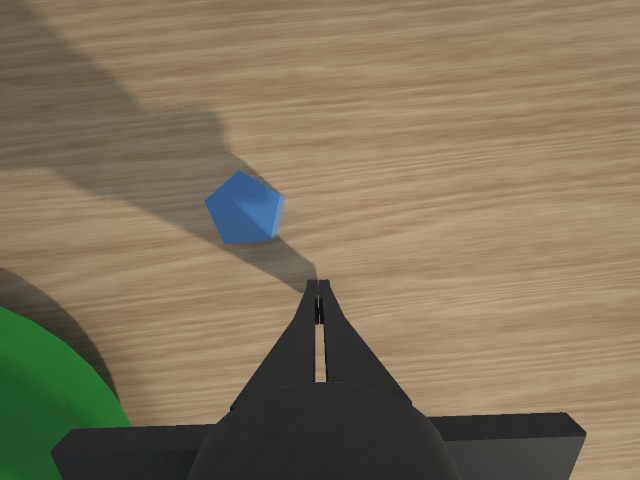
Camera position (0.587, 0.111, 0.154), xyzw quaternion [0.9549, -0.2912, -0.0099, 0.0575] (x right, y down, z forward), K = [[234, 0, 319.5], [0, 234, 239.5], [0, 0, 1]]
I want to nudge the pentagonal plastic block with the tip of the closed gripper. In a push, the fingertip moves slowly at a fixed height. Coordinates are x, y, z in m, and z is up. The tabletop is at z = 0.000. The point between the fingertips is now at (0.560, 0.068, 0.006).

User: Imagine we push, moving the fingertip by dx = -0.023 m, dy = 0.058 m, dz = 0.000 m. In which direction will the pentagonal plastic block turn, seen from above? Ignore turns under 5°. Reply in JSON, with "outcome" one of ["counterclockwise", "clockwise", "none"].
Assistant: {"outcome": "clockwise"}

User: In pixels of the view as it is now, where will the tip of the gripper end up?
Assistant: (236, 237)

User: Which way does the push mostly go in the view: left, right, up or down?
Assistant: left
